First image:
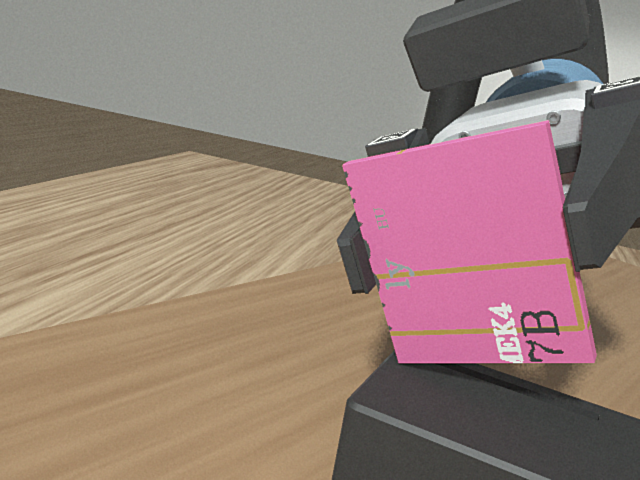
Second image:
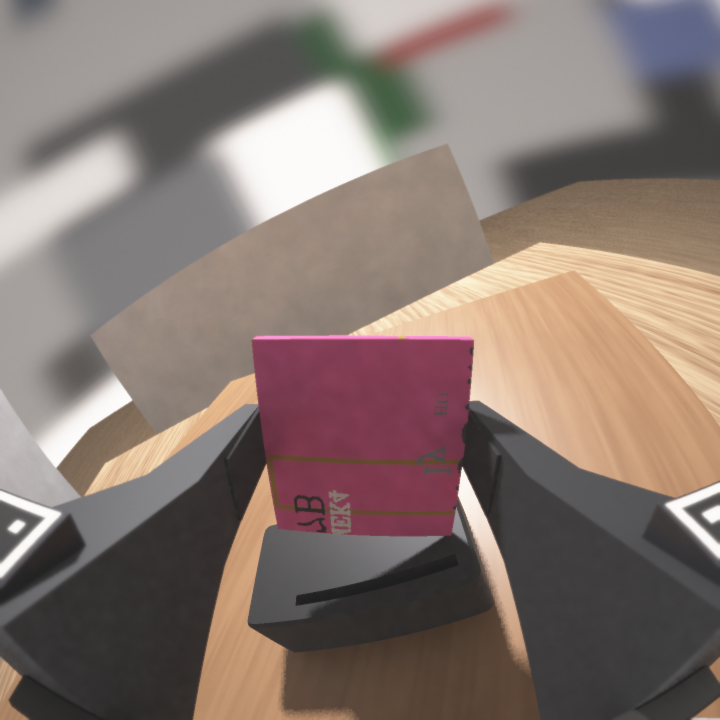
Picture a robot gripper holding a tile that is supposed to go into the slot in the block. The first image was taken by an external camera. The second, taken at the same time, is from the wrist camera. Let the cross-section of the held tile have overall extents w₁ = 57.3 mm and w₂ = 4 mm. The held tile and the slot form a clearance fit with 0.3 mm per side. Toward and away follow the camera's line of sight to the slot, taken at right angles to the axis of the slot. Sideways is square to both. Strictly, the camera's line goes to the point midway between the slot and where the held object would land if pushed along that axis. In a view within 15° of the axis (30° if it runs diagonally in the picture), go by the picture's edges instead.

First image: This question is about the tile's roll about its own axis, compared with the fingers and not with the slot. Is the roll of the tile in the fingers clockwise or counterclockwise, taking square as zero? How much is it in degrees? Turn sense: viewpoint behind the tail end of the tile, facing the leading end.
Clockwise, 5°
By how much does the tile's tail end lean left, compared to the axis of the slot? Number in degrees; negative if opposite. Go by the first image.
24
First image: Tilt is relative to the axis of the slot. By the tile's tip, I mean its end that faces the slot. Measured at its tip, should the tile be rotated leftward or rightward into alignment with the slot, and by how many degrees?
Leftward, 24°
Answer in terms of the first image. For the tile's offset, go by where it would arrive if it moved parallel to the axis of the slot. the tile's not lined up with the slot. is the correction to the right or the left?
to the right
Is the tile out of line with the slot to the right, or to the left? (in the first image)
left
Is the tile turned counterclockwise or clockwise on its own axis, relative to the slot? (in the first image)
Clockwise
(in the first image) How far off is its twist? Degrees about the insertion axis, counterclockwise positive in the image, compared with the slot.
-5
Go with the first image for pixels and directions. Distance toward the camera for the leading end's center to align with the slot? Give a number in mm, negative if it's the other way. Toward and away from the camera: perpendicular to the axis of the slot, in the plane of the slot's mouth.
-13
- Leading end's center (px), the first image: (490, 360)
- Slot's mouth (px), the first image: (500, 383)
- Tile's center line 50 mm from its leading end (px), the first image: (449, 195)
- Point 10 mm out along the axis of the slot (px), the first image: (508, 354)
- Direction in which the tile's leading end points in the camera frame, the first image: [0.28, 0.93, 0.24]
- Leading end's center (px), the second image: (363, 531)
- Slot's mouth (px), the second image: (371, 585)
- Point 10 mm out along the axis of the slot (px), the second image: (358, 571)
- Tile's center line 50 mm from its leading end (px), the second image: (361, 390)
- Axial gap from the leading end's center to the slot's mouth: 12 mm
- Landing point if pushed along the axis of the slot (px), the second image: (378, 550)
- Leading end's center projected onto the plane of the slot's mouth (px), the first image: (480, 397)
